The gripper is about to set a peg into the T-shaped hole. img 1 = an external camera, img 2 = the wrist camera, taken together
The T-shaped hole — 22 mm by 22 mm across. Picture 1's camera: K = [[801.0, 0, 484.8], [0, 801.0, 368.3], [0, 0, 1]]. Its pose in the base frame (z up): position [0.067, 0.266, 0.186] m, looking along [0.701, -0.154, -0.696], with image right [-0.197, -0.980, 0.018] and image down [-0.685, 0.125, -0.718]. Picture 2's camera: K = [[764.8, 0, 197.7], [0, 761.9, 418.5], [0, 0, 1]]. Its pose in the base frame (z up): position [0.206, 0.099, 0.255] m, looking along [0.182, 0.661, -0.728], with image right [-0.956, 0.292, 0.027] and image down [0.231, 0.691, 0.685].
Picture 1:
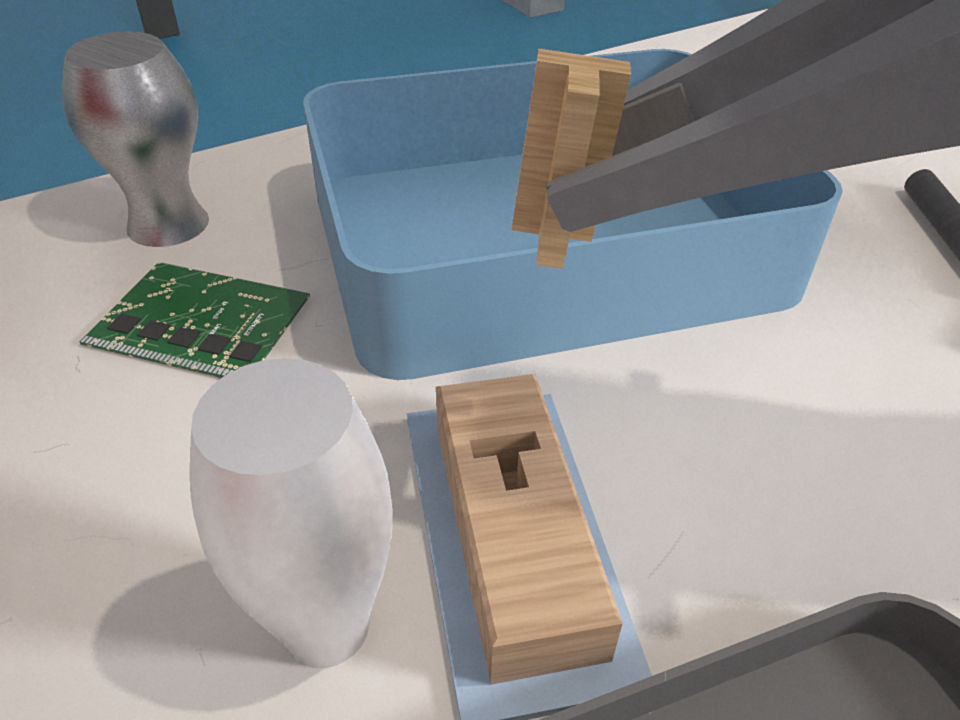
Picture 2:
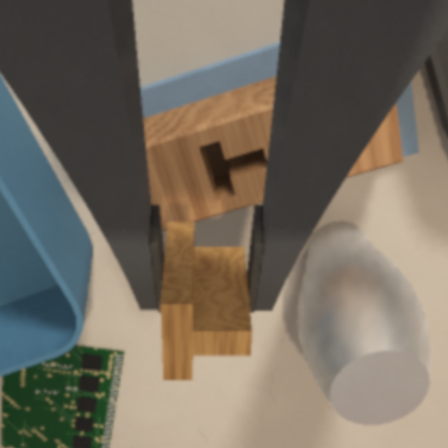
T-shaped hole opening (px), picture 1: (509, 461)
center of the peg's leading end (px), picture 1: (551, 243)
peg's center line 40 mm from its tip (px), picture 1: (579, 97)
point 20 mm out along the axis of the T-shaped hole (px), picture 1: (512, 418)
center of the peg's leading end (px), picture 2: (206, 257)
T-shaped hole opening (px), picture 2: (236, 166)
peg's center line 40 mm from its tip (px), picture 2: (206, 331)
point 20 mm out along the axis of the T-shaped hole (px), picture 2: (240, 191)
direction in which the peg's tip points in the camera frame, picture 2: [0.01, -0.62, 0.78]
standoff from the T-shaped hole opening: 74.1 mm
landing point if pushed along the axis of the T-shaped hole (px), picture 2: (199, 148)
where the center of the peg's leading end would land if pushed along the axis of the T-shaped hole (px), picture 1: (534, 430)
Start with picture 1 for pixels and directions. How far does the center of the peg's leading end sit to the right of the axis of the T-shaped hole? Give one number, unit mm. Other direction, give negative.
7.0
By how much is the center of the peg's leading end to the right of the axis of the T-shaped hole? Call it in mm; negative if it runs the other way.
7.0
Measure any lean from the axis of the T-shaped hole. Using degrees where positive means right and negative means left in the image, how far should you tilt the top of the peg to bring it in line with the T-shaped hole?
-5°
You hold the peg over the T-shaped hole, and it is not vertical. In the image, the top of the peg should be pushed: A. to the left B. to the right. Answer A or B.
A
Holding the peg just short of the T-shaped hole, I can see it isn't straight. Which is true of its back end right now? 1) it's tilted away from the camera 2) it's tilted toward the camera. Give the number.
1
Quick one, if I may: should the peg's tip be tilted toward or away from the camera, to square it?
Away
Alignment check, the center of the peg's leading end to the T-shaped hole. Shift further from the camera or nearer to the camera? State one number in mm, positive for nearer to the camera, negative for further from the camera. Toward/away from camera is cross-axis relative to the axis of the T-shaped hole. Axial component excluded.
13.6
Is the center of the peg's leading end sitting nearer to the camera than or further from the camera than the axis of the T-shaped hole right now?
further
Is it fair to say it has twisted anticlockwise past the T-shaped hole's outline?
No
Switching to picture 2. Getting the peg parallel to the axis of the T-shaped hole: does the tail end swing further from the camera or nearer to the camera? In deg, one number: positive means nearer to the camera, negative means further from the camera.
-5
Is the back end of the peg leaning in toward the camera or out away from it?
toward
